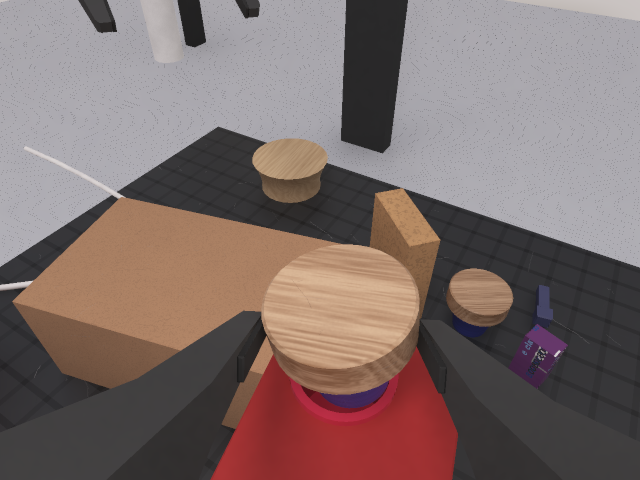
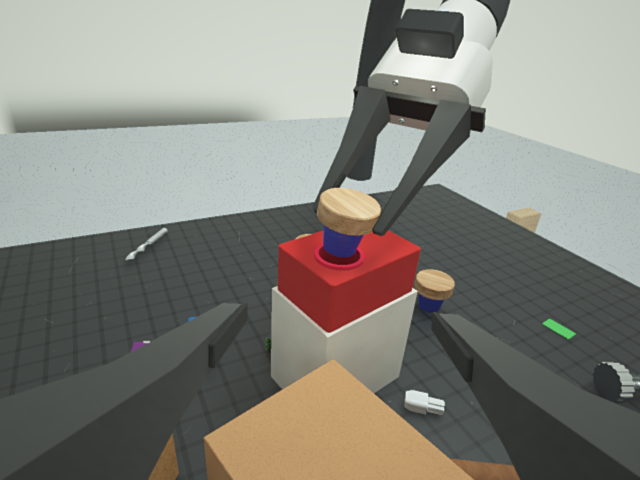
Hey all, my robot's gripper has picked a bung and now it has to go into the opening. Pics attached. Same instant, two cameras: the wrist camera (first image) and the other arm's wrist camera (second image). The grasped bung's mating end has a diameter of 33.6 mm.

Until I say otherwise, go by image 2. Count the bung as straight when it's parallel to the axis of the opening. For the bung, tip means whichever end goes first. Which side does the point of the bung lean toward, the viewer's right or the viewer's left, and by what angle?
The viewer's left, 7°
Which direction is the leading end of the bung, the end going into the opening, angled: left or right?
left
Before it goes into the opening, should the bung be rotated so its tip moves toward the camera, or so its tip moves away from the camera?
It should be rotated so its tip moves toward the camera.
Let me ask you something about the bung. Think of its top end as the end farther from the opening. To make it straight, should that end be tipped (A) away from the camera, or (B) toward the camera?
A
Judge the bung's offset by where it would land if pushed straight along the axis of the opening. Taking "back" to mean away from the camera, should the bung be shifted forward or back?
forward
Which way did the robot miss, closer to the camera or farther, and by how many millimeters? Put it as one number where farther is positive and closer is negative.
+4.3 mm
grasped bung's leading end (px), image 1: [351, 372]
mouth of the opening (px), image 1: [343, 369]
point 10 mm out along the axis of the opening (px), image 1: [344, 353]
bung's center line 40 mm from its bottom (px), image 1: [339, 300]
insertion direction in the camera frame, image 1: [0.00, 0.74, 0.68]
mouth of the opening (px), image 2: [339, 253]
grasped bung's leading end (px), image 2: [339, 247]
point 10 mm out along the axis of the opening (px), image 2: [340, 242]
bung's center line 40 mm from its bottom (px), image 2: [350, 204]
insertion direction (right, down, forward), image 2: [-0.07, 0.87, 0.48]
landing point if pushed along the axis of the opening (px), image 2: [338, 250]
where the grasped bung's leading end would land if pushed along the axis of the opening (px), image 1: [351, 377]
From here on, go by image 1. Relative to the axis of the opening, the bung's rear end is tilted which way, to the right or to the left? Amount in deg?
left, 8 degrees
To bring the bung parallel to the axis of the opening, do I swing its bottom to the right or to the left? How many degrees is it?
left, 8 degrees
